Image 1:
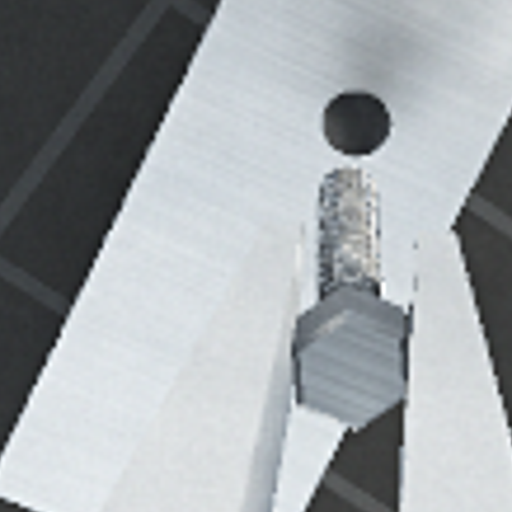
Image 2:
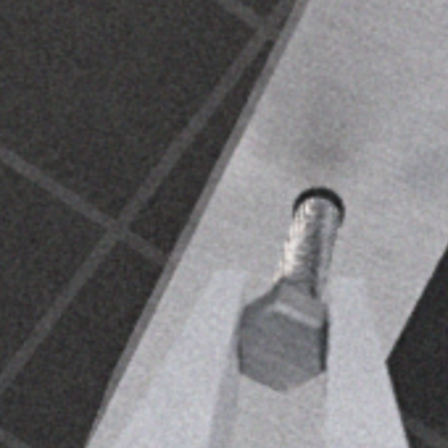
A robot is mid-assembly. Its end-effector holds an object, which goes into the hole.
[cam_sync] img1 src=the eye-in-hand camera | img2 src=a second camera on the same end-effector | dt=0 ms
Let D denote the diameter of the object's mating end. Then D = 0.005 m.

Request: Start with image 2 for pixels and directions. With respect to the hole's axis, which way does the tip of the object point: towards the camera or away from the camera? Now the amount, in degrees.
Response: 0°
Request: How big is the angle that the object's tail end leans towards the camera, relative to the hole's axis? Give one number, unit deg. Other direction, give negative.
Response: 0
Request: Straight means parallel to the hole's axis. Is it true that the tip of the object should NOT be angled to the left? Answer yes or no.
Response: no
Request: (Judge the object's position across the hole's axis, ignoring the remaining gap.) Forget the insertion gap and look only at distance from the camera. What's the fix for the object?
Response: Move it away from the camera.
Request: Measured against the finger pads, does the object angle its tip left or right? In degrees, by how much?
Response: Right, 4°
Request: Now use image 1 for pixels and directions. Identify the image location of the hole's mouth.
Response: (356, 123)
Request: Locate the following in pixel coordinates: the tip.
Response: (347, 191)
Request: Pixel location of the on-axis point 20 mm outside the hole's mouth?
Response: (340, 218)
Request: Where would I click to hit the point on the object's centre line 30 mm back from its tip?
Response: (351, 370)
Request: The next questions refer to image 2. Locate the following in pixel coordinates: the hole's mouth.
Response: (318, 211)
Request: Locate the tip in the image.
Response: (317, 218)
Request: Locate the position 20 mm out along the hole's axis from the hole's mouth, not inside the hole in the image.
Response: (311, 285)
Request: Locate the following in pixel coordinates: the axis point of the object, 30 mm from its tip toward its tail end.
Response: (281, 348)
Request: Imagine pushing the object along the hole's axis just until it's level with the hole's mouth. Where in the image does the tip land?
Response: (320, 189)
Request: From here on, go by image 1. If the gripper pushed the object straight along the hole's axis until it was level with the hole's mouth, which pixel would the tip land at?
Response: (353, 152)
